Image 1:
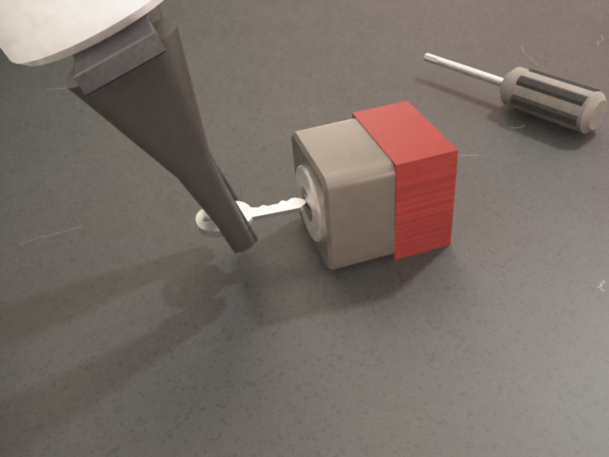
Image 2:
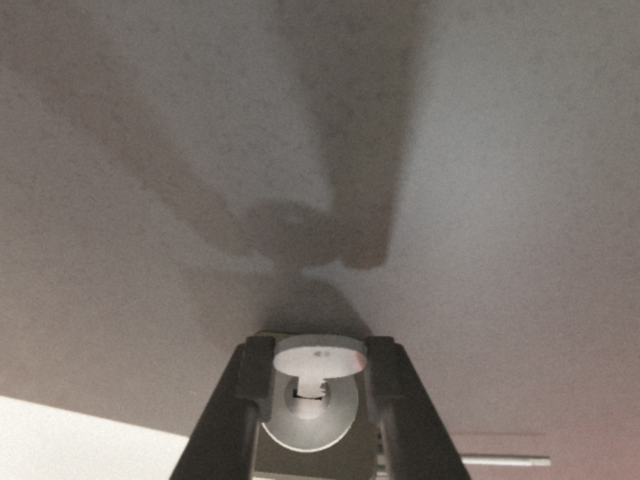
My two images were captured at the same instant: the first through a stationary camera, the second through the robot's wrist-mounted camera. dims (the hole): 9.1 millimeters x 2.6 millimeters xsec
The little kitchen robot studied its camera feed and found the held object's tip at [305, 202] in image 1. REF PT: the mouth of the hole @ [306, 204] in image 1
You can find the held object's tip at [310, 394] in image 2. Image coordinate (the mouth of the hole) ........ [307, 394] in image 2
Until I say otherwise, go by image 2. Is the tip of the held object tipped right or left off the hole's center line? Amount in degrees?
Left, 4°
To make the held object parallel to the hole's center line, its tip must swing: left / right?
Right
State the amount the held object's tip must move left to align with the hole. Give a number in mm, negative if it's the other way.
+1
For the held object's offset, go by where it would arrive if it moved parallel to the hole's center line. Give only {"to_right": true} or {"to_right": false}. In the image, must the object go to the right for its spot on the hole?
{"to_right": false}
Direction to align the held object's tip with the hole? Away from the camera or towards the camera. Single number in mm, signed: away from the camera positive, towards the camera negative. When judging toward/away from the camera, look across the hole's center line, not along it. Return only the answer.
0
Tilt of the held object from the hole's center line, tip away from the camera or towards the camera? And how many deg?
Away, 1°
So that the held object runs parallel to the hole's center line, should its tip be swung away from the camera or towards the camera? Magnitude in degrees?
Towards, 1°
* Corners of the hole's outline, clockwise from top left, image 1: [303, 195], [310, 207], [310, 213], [303, 200]
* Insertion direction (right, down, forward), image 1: [0.95, -0.24, 0.19]
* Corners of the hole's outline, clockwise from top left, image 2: [293, 388], [322, 391], [322, 400], [292, 397]
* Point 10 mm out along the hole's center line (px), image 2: [307, 384]
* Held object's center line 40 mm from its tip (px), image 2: [322, 347]
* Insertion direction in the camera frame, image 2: [-0.02, 0.60, 0.80]
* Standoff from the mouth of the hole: 0 mm
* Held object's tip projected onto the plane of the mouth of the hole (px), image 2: [310, 395]
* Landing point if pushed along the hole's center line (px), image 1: [306, 202]
